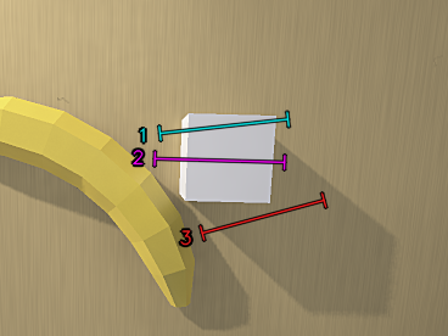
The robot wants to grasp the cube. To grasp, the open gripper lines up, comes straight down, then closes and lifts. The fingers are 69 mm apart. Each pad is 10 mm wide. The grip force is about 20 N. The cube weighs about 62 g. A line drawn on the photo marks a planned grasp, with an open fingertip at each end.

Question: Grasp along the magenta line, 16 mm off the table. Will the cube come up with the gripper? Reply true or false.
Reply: true
